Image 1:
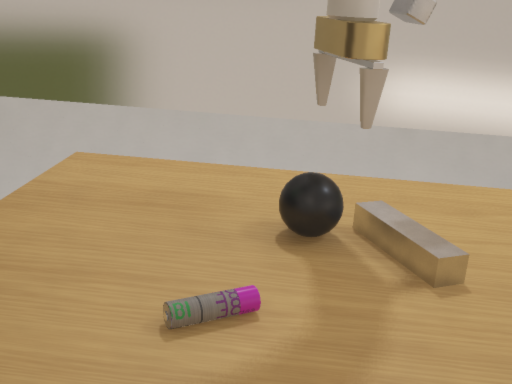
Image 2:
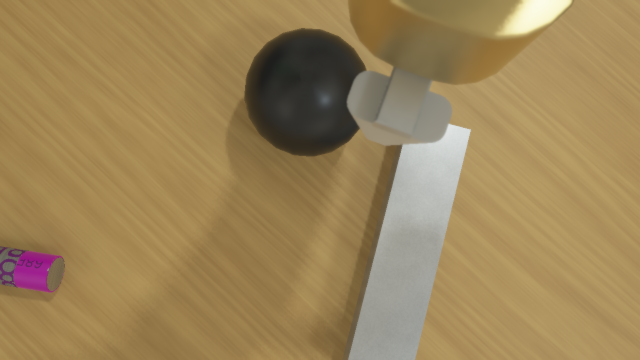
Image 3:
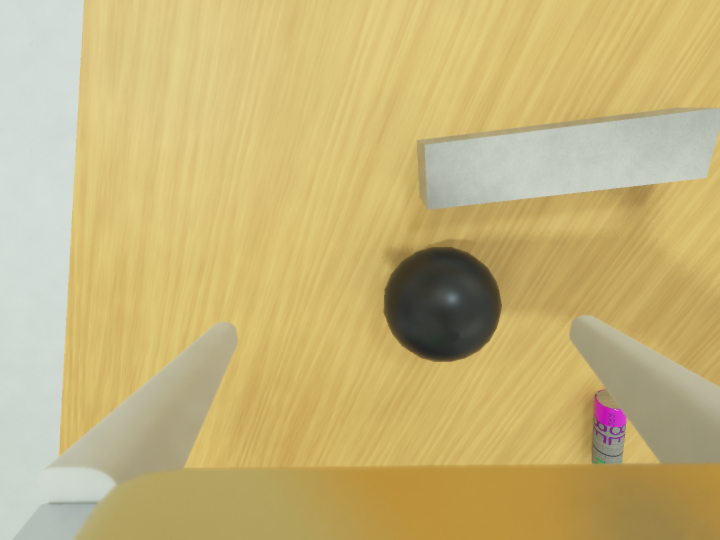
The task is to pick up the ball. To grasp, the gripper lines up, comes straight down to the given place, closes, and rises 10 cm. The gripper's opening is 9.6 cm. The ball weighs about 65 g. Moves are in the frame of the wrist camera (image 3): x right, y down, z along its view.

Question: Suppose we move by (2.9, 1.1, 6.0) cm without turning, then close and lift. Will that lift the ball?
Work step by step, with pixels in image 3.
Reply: Open fingertips: (345, 334) and (557, 330)
Their height above the table: 5.6 cm
Way in: clear.
The fingers overlap it by 0.3 cm from their tips.
They meet a corner or a slope.
That's too steep for friction to hold.
Answer: No
